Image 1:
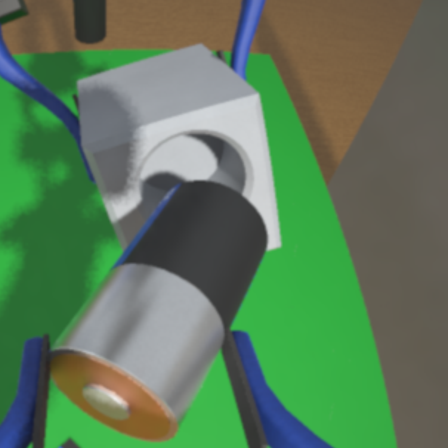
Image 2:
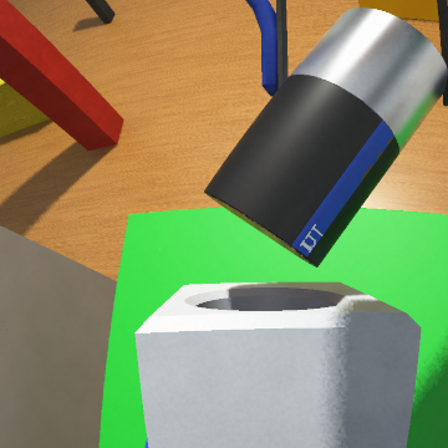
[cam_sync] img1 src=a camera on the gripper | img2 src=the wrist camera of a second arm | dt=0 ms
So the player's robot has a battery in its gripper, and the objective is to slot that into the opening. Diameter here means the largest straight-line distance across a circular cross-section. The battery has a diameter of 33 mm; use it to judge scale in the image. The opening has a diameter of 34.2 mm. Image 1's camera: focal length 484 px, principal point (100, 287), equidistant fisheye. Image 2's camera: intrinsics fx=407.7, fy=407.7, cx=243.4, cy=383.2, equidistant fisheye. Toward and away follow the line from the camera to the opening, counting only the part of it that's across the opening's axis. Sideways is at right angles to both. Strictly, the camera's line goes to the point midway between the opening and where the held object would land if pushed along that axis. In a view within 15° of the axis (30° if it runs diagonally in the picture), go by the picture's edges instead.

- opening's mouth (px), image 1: (195, 186)
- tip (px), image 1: (213, 227)
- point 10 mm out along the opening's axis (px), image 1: (202, 203)
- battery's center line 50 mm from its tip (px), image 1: (132, 361)
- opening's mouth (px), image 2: (266, 296)
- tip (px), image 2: (260, 229)
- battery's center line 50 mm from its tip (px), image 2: (371, 79)
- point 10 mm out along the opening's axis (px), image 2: (265, 254)
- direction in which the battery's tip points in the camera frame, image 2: [-0.56, 0.78, 0.29]
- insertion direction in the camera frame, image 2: [0.02, 0.94, 0.35]
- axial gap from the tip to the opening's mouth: 15.9 mm
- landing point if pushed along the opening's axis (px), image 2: (261, 294)
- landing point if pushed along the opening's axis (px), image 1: (201, 200)

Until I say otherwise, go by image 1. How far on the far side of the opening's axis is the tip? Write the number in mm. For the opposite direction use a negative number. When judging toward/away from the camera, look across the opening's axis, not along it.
5.3

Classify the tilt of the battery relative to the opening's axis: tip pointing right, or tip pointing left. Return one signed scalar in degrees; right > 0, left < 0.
35

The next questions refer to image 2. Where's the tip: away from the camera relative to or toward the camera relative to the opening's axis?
away

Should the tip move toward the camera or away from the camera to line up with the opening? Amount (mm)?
toward, 5.2 mm

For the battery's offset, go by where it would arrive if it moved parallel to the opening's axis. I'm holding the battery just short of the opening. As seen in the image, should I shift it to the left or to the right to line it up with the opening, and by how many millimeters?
To the right, 1.1 mm

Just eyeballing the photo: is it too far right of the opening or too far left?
It's too far left.
